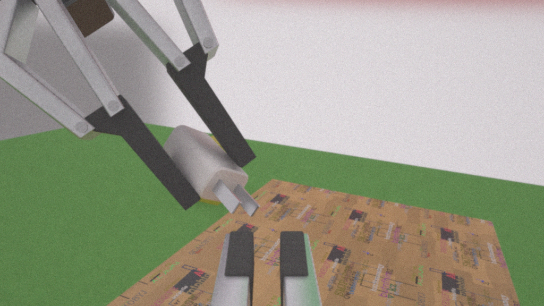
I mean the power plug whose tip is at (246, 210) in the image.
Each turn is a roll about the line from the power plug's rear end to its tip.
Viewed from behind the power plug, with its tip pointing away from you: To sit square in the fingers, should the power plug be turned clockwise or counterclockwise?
counterclockwise

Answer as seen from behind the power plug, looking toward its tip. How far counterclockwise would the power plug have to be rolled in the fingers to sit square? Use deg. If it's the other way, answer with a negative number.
28

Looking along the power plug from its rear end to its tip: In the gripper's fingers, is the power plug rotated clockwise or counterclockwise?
clockwise

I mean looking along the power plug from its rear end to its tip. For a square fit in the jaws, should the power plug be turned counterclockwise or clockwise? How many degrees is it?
counterclockwise, 28°
